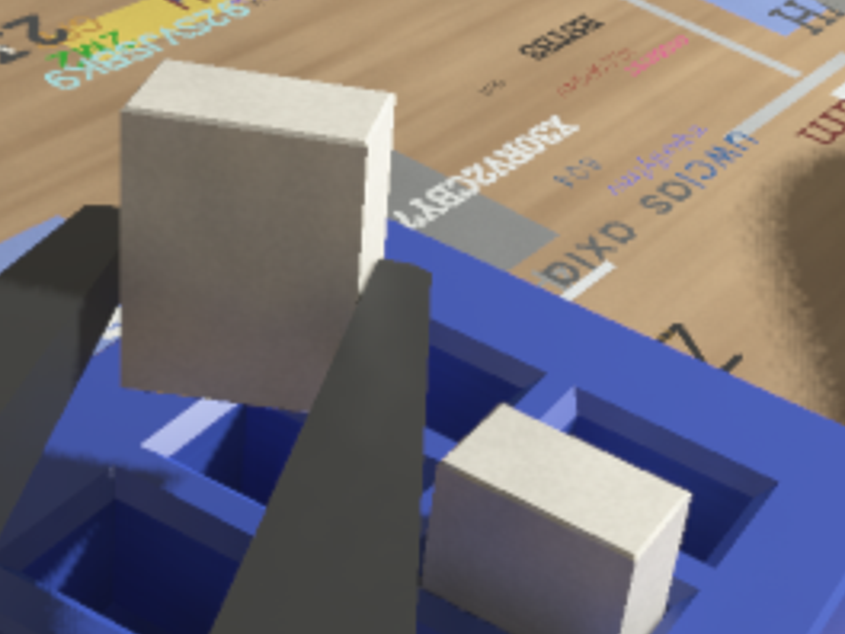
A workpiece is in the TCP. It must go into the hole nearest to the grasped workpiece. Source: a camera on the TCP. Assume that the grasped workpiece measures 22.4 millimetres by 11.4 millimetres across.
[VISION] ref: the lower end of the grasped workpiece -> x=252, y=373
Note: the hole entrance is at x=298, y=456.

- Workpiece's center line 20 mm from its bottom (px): x=258, y=203
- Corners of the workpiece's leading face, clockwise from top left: x=162, y=330, x=371, y=359, x=346, y=418, x=125, y=388
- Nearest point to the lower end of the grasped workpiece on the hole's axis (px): x=306, y=365
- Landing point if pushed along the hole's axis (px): x=246, y=465
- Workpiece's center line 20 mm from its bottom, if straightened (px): x=263, y=212
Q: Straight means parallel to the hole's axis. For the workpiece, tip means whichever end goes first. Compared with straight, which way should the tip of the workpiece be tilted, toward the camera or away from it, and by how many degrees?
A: Away from the camera, 4.7°
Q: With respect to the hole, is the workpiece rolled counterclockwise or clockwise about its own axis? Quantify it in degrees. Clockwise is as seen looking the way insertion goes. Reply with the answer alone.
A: 23.1 degrees counterclockwise
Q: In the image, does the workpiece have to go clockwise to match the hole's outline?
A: Yes.
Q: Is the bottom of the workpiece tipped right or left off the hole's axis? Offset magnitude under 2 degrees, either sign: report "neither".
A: neither
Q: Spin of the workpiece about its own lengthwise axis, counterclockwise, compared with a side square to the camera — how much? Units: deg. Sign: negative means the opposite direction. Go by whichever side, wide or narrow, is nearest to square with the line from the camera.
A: -15.0
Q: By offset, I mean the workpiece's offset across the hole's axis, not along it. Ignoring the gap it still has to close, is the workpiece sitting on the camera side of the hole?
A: Yes
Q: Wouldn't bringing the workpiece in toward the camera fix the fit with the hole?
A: No
